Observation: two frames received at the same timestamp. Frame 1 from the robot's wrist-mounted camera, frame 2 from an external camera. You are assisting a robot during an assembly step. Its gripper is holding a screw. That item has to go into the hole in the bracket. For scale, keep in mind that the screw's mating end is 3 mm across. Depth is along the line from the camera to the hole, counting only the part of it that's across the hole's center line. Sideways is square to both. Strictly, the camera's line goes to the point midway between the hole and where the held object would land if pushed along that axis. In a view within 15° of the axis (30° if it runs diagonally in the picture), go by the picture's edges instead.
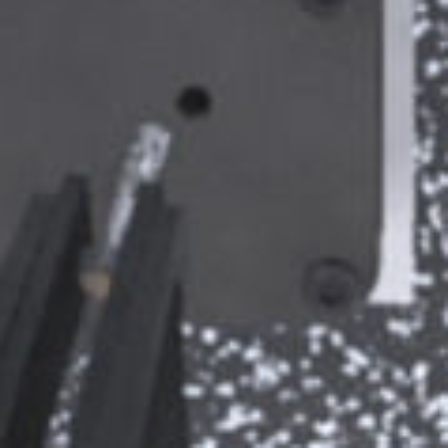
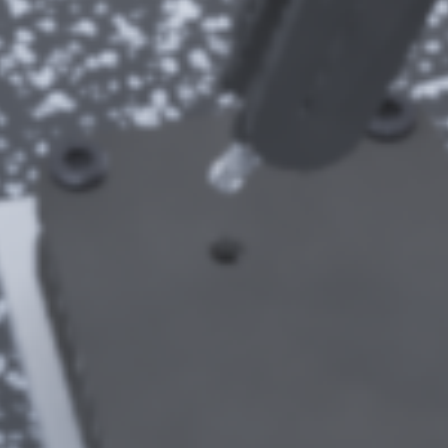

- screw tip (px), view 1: [153, 134]
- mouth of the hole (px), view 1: [193, 102]
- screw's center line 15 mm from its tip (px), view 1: [110, 260]
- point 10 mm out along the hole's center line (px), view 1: [176, 136]
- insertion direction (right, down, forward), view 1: [0.03, -0.36, 0.93]
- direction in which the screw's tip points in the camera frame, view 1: [0.16, -0.76, 0.63]
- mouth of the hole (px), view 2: [226, 250]
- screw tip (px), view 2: [222, 179]
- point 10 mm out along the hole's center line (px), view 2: [228, 185]
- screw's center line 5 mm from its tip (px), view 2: [247, 152]
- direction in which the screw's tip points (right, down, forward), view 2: [-0.48, 0.49, 0.73]
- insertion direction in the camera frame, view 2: [0.02, 0.59, 0.80]
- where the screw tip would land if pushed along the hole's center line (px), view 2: [218, 263]
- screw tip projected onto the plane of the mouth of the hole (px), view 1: [177, 92]

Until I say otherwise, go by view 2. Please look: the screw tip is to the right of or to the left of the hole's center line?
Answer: left

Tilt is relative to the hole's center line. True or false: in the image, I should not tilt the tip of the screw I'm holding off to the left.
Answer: True
